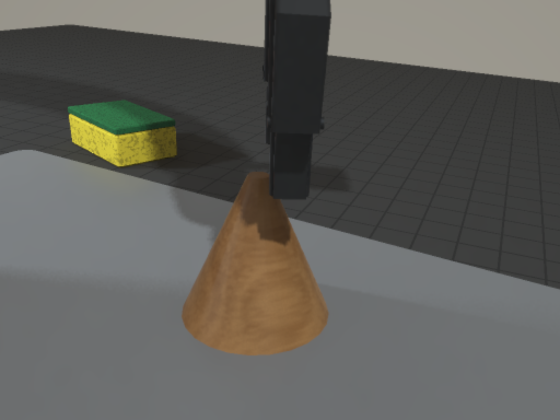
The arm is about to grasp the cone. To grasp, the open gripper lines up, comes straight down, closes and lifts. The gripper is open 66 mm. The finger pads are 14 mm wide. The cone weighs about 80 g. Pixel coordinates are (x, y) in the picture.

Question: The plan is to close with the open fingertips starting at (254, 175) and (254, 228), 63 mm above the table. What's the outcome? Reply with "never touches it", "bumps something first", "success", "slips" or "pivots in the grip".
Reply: success
